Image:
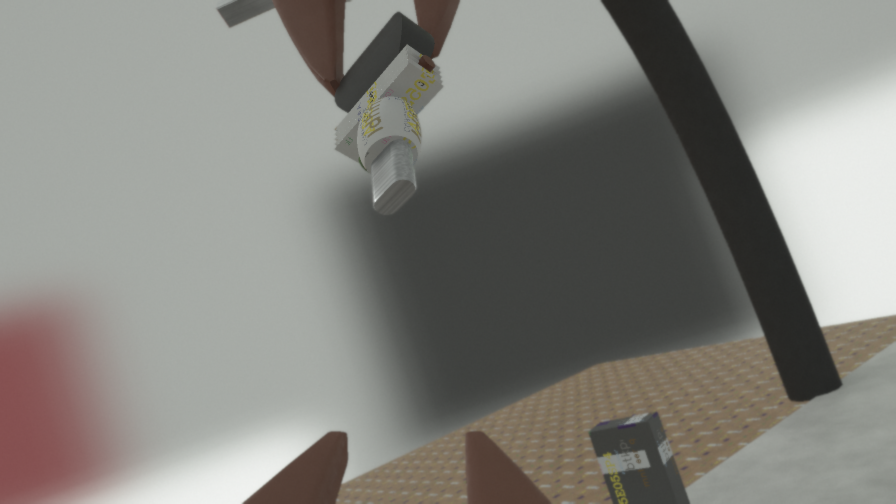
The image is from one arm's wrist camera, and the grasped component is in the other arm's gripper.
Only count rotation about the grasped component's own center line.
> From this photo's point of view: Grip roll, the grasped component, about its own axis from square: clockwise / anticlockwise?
Anticlockwise
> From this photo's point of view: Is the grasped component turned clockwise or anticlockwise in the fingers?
Anticlockwise
